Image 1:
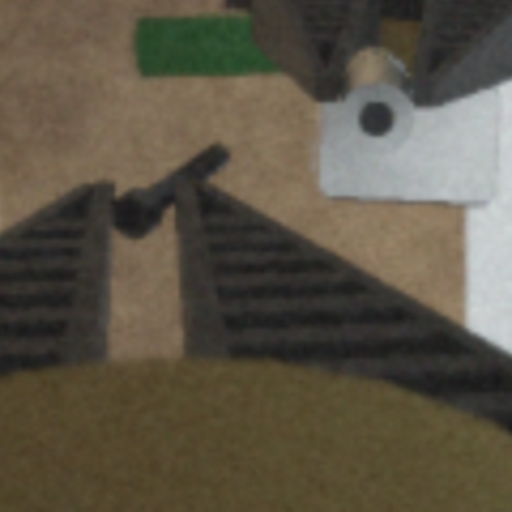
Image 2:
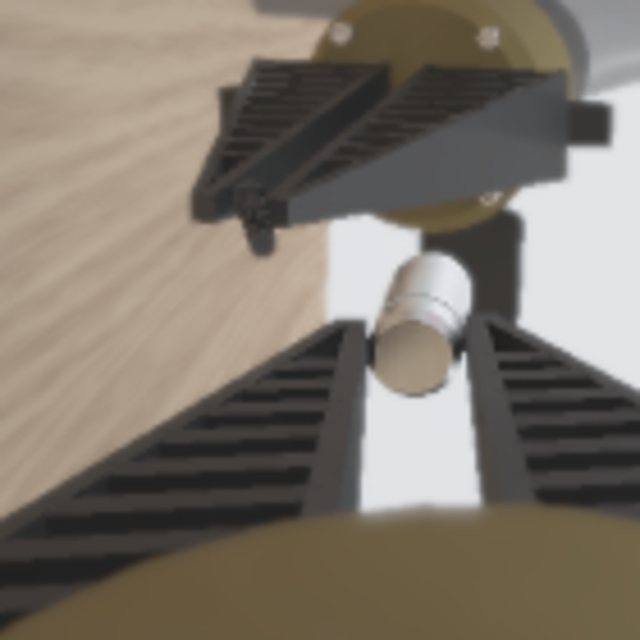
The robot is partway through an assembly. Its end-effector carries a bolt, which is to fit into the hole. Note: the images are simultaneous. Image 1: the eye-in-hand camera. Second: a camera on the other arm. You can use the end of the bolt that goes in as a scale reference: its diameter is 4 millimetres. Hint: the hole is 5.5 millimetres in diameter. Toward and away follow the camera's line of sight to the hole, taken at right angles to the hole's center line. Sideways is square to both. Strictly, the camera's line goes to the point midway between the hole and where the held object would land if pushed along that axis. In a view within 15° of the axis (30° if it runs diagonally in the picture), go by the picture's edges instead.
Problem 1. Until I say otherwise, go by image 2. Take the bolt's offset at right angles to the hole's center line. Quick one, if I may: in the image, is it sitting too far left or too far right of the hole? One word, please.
left

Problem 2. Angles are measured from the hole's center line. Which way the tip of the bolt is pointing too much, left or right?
It points too much to the right.

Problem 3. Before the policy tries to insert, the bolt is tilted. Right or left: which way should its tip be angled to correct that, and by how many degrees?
Left, 15 degrees
